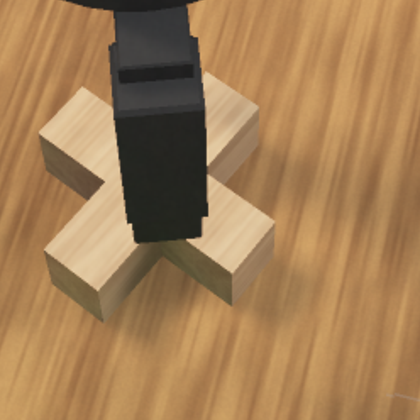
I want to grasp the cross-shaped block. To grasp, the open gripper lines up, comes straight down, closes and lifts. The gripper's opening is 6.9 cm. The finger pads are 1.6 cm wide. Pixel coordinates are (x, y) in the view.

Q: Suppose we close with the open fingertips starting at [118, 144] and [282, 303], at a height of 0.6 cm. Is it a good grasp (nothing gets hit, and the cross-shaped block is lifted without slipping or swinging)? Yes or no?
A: No
